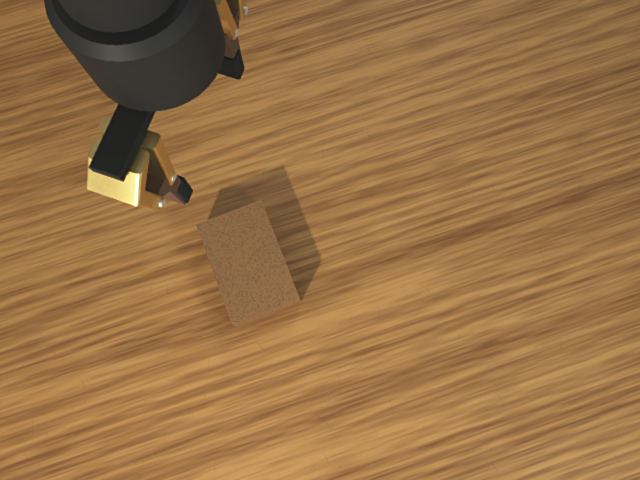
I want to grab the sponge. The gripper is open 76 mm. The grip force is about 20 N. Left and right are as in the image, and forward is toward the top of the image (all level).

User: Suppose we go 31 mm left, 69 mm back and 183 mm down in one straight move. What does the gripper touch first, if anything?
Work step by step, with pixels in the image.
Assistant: Path of the gripper's tip: [197, 127] to [203, 285]
Height above the table: 180 mm to -2 mm
After 168 mm, a finger hits the sponge at [206, 222].
Answer: The sponge
